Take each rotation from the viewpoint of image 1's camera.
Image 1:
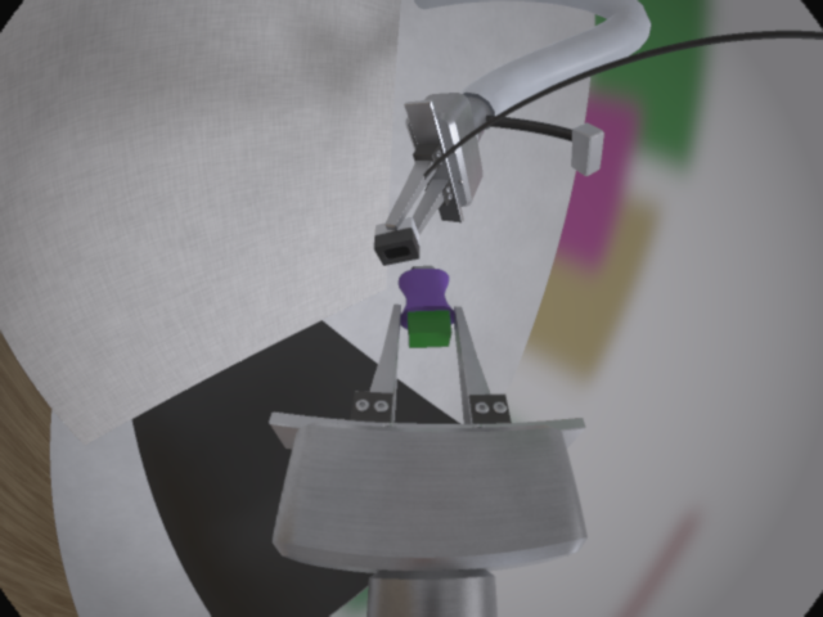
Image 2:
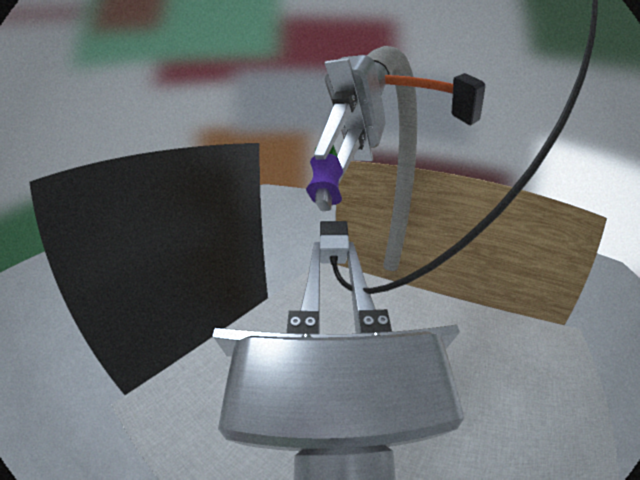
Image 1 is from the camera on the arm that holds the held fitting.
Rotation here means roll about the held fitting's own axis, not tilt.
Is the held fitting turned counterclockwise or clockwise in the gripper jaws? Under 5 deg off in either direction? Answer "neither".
neither
